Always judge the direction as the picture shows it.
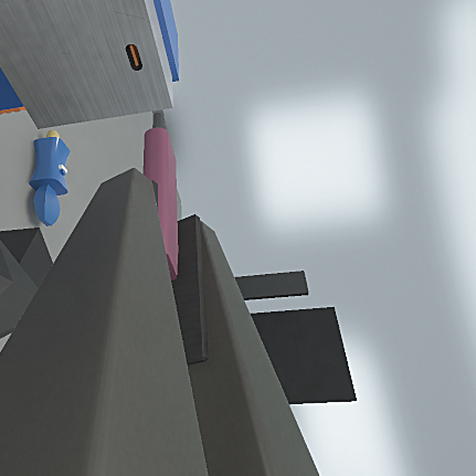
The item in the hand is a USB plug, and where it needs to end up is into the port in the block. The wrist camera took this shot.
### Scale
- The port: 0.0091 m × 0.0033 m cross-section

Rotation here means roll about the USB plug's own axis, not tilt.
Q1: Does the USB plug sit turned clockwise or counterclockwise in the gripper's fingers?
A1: clockwise
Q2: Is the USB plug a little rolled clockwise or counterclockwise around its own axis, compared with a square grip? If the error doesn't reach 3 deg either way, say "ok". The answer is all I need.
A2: clockwise
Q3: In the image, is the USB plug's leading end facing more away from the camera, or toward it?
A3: away
